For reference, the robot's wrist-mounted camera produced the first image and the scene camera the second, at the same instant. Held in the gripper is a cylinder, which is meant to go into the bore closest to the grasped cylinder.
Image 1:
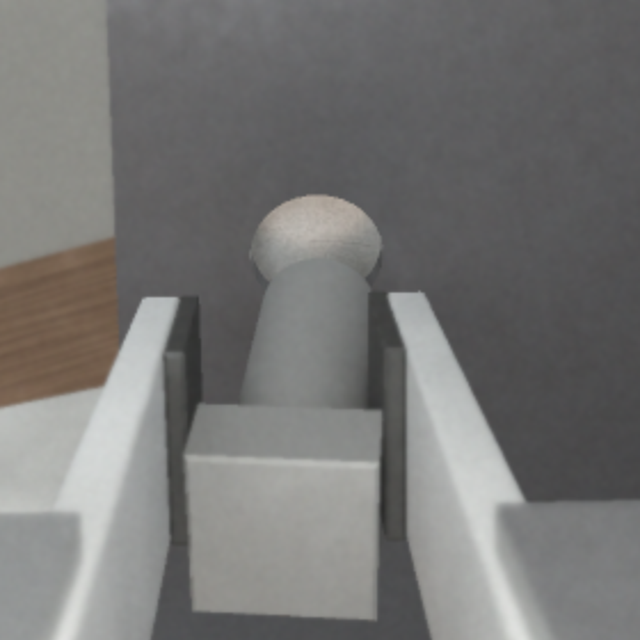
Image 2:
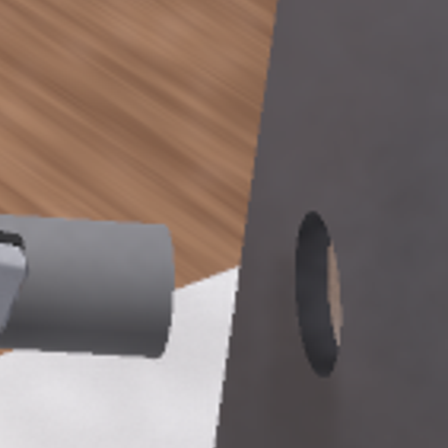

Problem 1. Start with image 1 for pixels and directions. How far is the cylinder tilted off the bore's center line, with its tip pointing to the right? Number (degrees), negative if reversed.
6

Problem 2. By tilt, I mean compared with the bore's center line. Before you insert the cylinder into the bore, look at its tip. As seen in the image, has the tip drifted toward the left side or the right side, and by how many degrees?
The right side, 6 degrees

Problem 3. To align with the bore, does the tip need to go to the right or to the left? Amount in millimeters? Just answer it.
Right, 0.1 mm

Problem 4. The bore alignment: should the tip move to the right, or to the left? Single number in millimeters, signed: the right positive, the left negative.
0.1

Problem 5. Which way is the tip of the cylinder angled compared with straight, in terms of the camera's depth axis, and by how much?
Away from the camera, 4°

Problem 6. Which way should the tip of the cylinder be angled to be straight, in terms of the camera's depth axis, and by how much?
Toward the camera, 4°

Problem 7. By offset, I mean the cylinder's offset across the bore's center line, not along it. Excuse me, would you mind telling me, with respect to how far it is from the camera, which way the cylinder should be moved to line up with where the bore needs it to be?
Farther from the camera

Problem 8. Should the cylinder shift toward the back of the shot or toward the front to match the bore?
Toward the back
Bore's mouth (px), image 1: [316, 255]
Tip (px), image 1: [319, 310]
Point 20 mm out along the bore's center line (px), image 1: [320, 316]
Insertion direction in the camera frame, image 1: [0.00, -0.49, 0.87]
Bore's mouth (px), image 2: [317, 294]
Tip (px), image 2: [161, 291]
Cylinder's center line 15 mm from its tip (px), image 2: [47, 284]
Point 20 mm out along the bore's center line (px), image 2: [168, 302]
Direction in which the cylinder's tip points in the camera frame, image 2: [1.00, 0.07, 0.06]
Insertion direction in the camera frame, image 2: [0.99, -0.03, 0.11]
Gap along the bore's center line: 21.1 mm
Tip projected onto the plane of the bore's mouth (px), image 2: [318, 283]
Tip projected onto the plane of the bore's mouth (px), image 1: [315, 245]

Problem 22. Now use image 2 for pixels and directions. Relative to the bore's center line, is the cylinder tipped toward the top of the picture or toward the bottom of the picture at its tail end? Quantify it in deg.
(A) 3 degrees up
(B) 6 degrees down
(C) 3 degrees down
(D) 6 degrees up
D
